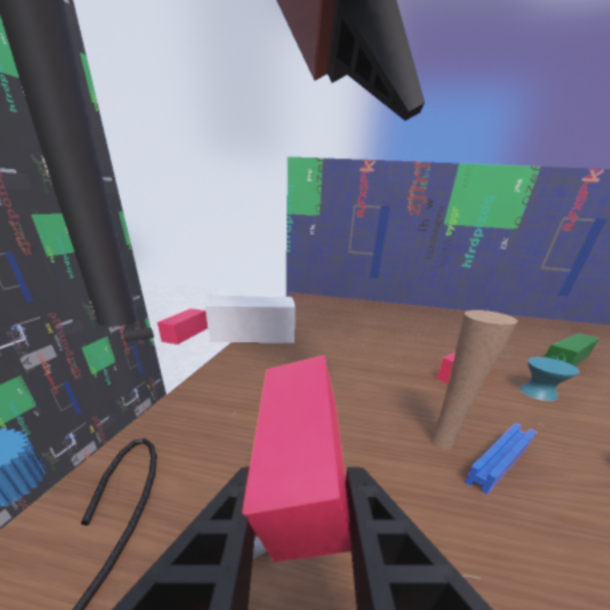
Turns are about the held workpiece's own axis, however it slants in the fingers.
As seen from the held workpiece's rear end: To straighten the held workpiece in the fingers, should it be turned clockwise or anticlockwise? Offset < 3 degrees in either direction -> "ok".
Clockwise
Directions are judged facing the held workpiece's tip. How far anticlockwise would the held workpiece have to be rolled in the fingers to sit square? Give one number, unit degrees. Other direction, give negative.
+14.9
